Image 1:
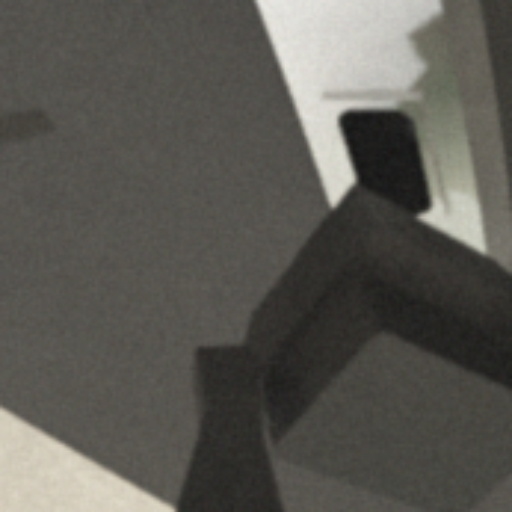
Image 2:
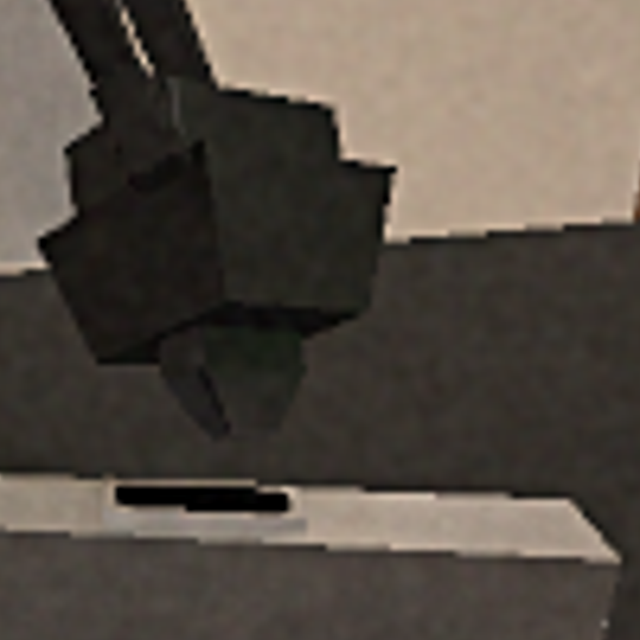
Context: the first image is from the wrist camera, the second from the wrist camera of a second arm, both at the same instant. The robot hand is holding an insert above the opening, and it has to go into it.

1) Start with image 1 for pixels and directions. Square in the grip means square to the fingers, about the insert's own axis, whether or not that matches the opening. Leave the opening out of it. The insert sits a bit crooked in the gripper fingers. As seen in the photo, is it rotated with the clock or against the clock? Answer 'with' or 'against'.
with

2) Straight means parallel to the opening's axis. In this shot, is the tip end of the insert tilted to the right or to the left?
It's tilted to the left.

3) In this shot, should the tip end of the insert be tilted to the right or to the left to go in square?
It should be tilted to the right.

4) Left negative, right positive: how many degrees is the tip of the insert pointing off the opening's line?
-21°

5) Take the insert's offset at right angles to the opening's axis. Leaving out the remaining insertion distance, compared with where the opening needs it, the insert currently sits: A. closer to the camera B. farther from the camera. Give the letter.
B

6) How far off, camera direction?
6.9 mm too far from the camera.

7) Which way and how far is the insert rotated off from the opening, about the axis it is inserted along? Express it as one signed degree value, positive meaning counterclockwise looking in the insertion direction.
+42°

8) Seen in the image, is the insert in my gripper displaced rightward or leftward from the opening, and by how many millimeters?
Leftward, 2.6 mm

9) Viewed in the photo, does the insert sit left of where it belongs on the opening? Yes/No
Yes

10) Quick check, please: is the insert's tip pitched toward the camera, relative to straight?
No

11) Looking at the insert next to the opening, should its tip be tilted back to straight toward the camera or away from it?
Its tip should be tilted back toward the camera.
